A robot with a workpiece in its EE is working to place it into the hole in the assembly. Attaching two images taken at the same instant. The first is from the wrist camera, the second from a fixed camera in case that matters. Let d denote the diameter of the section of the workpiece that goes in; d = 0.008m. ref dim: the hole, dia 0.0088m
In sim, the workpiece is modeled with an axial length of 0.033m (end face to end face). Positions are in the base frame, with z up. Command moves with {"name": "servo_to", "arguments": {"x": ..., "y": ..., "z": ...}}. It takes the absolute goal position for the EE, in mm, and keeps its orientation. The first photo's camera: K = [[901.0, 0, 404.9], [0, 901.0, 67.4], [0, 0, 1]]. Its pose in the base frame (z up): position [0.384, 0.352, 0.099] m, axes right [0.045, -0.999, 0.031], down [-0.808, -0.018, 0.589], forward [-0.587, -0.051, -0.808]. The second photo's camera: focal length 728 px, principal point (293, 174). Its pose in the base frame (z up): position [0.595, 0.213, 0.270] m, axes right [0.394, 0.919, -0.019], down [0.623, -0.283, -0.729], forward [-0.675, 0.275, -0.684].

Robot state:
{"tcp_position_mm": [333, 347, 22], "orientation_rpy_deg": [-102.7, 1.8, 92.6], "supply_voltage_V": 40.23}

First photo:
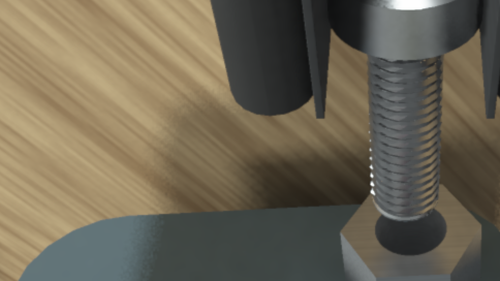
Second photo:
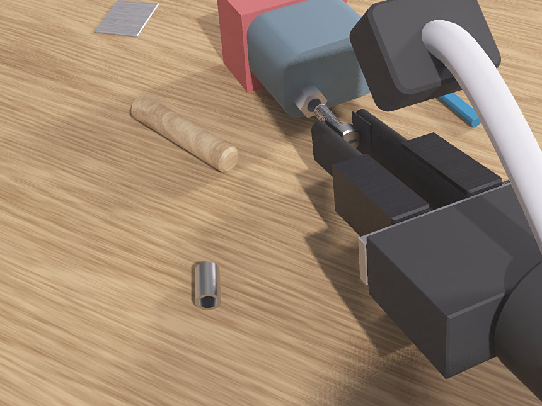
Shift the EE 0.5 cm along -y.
{"name": "servo_to", "arguments": {"x": 333, "y": 342, "z": 22}}

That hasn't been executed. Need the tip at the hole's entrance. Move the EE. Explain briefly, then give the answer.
Now at [333, 347, 22]
Move by [-6, -1, -1]
x: 333 - 6 = 327
y: 347 - 1 = 346
z: 22 - 1 = 21
Final answer: {"name": "servo_to", "arguments": {"x": 327, "y": 346, "z": 21}}
